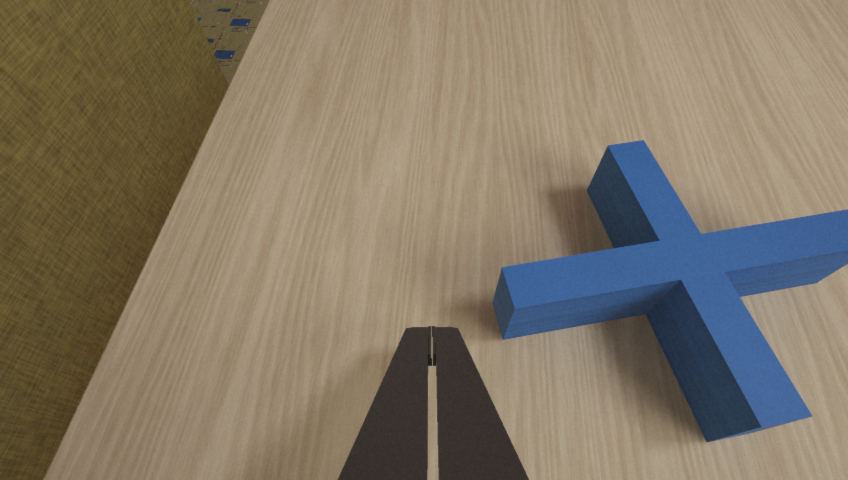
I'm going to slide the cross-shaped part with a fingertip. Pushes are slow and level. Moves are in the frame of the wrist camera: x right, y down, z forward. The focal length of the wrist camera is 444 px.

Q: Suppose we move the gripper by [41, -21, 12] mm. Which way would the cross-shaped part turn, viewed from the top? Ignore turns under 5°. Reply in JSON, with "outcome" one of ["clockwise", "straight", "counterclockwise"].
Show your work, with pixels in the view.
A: The push goes from [431, 331] to [554, 261].
In the view, it goes mostly right.
The center of mass is at [671, 275]. Projected to the push's height, it's at [678, 268].
The push's line passes above the center of mass.
Pushing right, above the center of mass, turns it clockwise.
Answer: {"outcome": "clockwise"}
